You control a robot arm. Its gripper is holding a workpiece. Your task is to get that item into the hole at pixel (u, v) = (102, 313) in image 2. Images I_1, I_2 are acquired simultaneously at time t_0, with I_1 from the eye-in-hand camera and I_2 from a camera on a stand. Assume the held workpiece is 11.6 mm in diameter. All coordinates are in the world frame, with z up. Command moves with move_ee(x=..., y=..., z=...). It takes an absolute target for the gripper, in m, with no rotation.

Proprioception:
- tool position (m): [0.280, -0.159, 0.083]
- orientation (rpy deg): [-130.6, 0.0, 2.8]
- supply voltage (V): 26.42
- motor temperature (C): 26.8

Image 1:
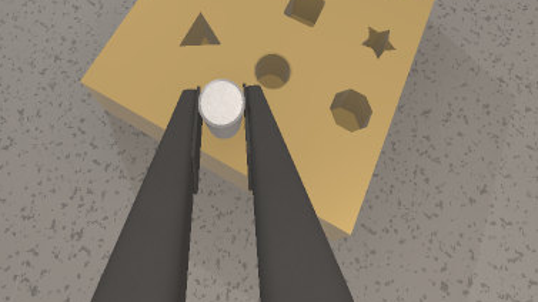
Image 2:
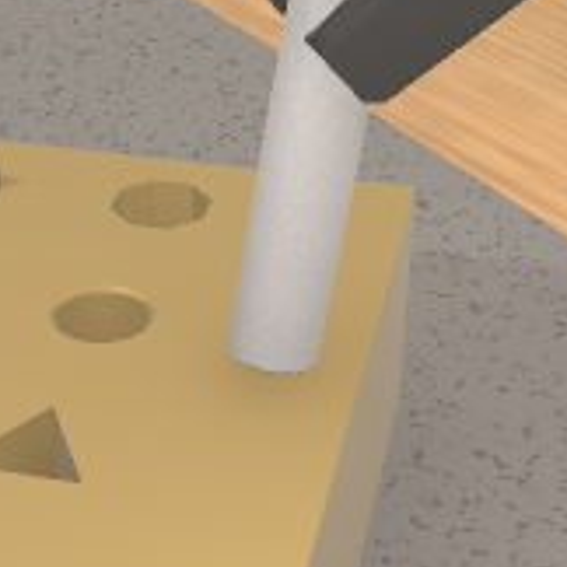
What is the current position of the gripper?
[0.280, -0.159, 0.083]

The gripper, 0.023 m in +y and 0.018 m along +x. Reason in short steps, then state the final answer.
Now at [0.280, -0.159, 0.083]
Move by [0.018, 0.023, 0.000]
x: 0.280 + 0.018 = 0.298
y: -0.159 + 0.023 = -0.136
z: 0.083 + 0.000 = 0.083
So: move_ee(x=0.298, y=-0.136, z=0.083)
